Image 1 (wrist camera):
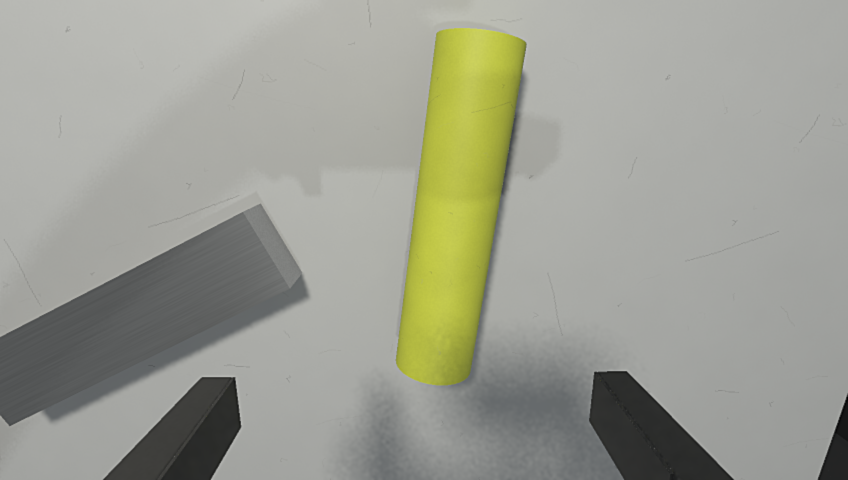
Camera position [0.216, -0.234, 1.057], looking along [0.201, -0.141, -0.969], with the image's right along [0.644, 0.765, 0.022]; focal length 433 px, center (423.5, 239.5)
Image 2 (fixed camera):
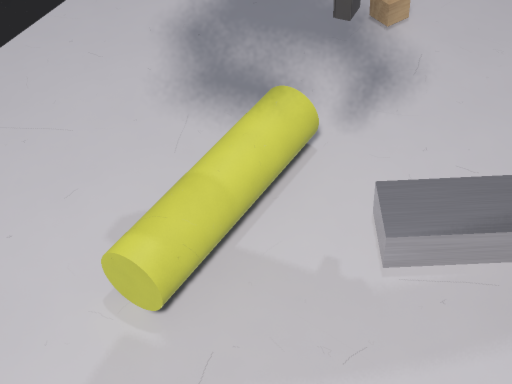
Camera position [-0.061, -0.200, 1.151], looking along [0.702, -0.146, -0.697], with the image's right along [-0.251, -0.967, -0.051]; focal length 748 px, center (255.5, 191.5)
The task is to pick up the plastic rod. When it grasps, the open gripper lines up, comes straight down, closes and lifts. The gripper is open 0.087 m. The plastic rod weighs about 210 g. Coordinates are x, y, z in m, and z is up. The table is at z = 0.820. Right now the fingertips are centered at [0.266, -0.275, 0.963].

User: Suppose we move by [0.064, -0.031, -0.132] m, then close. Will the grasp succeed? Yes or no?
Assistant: No
